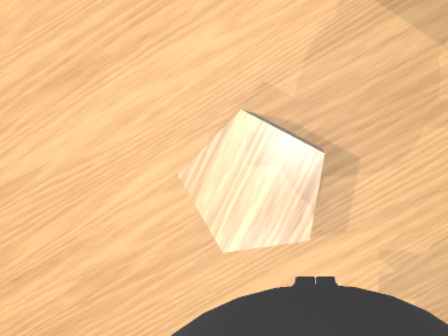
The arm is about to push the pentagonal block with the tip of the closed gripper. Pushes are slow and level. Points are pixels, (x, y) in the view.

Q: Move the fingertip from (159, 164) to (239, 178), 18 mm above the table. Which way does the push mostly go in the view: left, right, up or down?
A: right

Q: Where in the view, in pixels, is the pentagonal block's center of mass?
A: (261, 181)

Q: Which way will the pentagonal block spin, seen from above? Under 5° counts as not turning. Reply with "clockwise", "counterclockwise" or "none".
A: none
